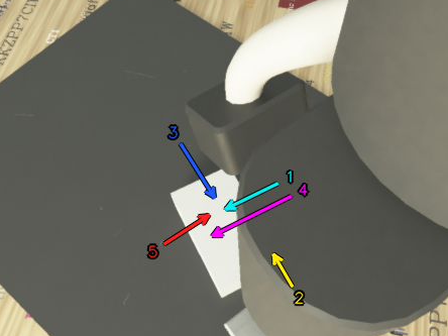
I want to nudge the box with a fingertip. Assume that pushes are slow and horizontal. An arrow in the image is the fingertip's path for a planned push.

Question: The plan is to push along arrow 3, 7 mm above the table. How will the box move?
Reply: It slides along with almost no turn.
